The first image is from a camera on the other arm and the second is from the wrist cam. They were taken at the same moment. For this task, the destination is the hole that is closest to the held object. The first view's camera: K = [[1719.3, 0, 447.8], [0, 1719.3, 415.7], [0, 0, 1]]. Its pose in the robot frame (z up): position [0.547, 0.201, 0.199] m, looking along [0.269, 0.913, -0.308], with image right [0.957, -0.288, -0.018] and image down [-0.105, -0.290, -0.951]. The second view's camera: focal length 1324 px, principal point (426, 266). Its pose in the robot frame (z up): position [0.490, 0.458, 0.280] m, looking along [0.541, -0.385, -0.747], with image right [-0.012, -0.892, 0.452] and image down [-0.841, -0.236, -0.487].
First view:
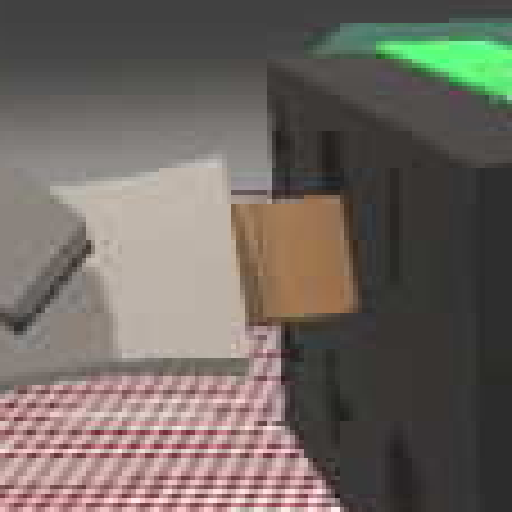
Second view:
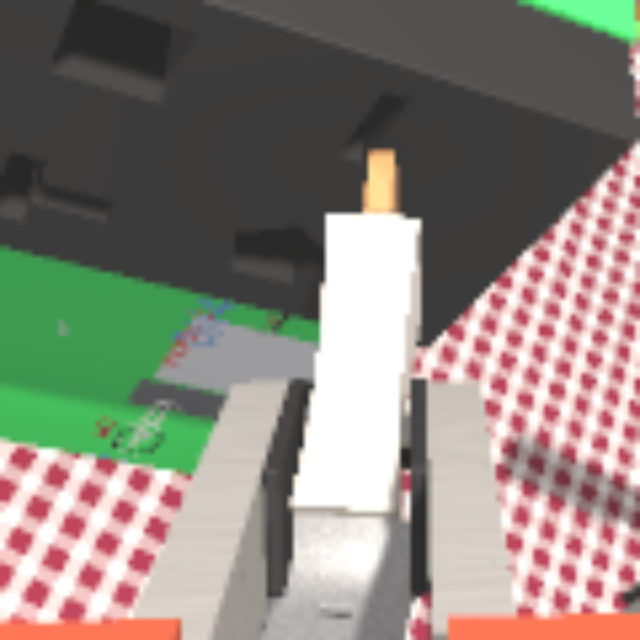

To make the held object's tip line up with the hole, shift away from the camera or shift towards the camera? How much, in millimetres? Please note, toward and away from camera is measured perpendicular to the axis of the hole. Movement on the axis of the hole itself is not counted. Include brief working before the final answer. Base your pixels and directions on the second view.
The second view: leading end at (384, 183), hole at (372, 128)
The first view: leading end at (347, 255), hole at (394, 230)
Let g be the gap along the axis, d the offset away from the second view's camera, and s the offset to the right in the second view
s ≈ 1.6 mm
In the second view it looks 7.0 mm out along the axis: 0.78 g + 0.63 d = 7.0
In the first view it looks 2.5 mm across the axis (down is positive): 0.98 d - 0.22 s = 2.5
Solving: g = 6.6 mm, d = 2.9 mm
Final answer: towards, 2.9 mm
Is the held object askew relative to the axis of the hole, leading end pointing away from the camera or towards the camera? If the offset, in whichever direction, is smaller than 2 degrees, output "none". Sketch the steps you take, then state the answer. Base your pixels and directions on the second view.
If it were straight, the held object would be seen about 54° from end-on
It's seen about 54° from end-on
Its back end leans 54 - 54 = 0°
Final answer: none
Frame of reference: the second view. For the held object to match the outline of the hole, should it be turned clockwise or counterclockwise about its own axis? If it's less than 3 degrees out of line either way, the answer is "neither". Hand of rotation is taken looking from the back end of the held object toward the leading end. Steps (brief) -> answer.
Across its leading end, its midline runs from (372, 182) to (396, 183)
Matched to the hole, that would run from (374, 179) to (395, 186)
So it's rolled about 27° counterclockwise
Final answer: clockwise
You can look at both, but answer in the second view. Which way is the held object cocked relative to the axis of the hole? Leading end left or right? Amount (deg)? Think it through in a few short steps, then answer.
Leading end at (384, 183)
50 mm back along its center line: (350, 549)
If it were straight, that would be at (382, 549)
The difference has a component of 32.2 px left
At about 9.08 px/mm, that's 32.2 / 9.08 = 3.5 mm
Its back end leans asin(3.5 / 50) = 4° that way, so its leading end points right
Final answer: right, 4 degrees
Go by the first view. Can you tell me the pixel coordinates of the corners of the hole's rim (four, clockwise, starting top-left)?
(388, 167), (396, 172), (400, 292), (392, 285)
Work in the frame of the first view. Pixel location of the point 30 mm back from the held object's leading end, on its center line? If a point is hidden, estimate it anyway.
(94, 282)
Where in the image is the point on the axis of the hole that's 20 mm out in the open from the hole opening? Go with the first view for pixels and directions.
(232, 243)
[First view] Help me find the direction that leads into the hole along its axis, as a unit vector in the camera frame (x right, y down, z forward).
[0.96, -0.11, 0.27]
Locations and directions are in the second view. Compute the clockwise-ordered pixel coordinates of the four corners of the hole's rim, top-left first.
(383, 91), (410, 100), (362, 163), (337, 155)
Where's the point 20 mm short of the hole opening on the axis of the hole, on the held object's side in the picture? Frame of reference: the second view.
(371, 256)
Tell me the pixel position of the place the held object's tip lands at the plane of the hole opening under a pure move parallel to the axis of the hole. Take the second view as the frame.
(385, 142)
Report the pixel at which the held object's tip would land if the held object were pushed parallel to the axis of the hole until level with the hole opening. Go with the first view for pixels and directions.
(400, 250)
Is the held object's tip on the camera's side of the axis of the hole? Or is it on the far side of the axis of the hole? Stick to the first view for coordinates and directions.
camera's side
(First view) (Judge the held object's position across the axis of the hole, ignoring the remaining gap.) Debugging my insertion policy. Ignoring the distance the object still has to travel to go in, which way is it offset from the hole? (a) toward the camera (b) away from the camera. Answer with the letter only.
a
